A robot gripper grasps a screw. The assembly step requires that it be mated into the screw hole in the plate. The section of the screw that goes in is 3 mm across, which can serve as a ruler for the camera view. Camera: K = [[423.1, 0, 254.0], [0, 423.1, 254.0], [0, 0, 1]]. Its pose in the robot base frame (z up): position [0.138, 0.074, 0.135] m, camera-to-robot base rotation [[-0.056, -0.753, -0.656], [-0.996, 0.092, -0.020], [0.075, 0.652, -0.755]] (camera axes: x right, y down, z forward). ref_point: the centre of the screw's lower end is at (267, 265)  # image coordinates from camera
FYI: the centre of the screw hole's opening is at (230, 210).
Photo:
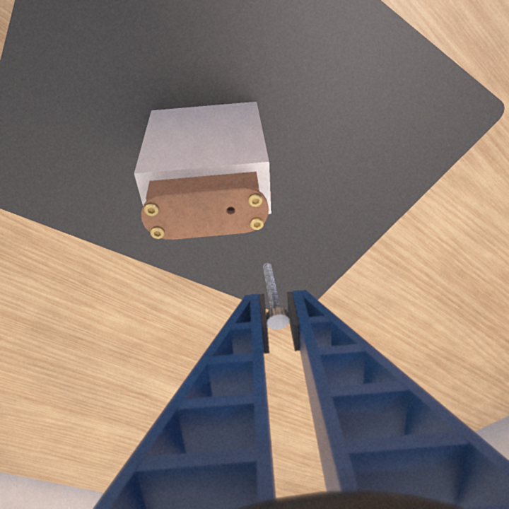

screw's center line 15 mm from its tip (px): (273, 296)
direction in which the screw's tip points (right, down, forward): [-0.11, -0.65, 0.75]
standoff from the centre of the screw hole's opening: 36 mm
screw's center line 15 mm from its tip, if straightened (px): (271, 296)
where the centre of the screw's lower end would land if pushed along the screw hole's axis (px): (258, 208)

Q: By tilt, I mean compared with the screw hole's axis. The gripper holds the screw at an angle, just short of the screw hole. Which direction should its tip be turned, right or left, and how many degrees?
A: Right, 2 degrees

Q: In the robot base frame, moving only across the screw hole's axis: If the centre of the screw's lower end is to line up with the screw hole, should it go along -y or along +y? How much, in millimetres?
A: 12 mm +y

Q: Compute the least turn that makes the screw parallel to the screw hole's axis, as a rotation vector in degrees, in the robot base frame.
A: [-2, 0, 0]

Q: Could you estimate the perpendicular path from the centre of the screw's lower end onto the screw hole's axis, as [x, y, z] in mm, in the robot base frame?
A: [-0.1, 11.7, 0.0]

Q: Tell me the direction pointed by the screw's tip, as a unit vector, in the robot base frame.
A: [0.00, 0.04, -1.00]

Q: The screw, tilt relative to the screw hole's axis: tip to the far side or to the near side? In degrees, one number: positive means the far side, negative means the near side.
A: 0
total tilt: 2 deg
